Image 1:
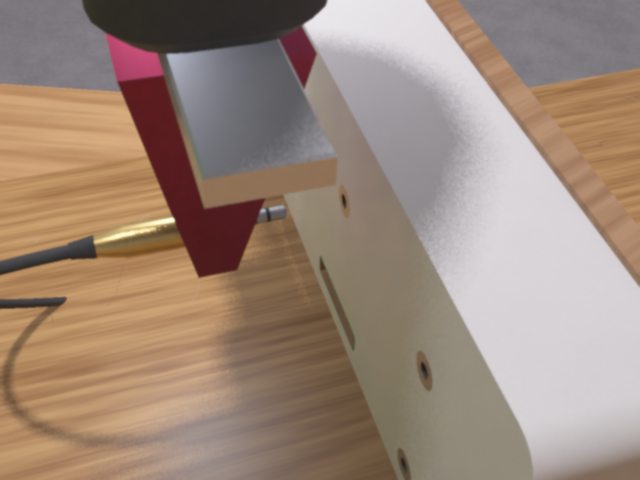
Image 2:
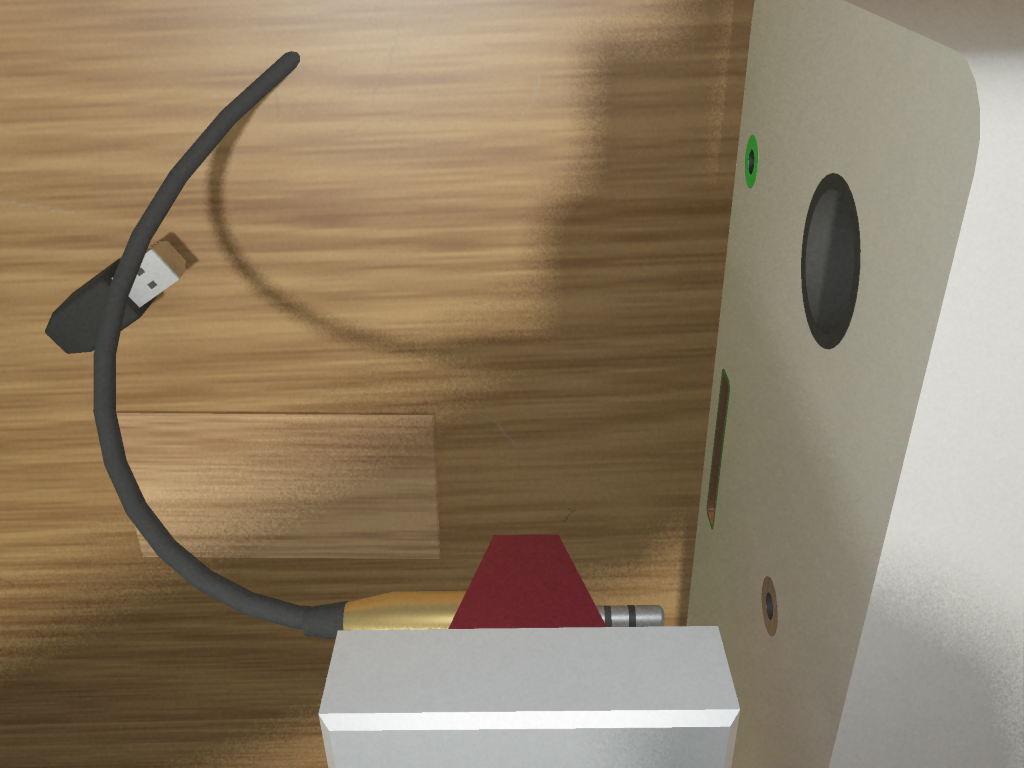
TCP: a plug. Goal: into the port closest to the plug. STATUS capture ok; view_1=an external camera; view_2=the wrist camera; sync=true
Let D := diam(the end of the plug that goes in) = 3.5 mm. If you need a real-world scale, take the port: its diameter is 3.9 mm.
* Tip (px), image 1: [285, 211]
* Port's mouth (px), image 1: [344, 201]
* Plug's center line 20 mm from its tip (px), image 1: [206, 226]
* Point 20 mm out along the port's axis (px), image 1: [267, 215]
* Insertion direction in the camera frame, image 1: [0.96, -0.19, 0.23]
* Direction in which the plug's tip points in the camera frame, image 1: [0.96, -0.19, 0.23]
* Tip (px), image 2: [663, 617]
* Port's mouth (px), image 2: [769, 606]
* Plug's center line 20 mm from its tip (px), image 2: [526, 618]
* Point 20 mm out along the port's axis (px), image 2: [633, 607]
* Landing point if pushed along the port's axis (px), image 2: [770, 615]
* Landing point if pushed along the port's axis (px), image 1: [345, 200]

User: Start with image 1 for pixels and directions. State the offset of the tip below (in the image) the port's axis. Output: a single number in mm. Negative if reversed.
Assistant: 0

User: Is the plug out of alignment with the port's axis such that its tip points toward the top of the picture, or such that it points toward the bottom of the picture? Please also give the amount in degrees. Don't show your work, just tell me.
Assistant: 0.0°

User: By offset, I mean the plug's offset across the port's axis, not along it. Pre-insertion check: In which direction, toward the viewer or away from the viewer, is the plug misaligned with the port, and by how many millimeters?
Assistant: Toward the viewer, 1 mm

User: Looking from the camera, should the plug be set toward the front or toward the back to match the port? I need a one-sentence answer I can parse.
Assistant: It should be set toward the back.
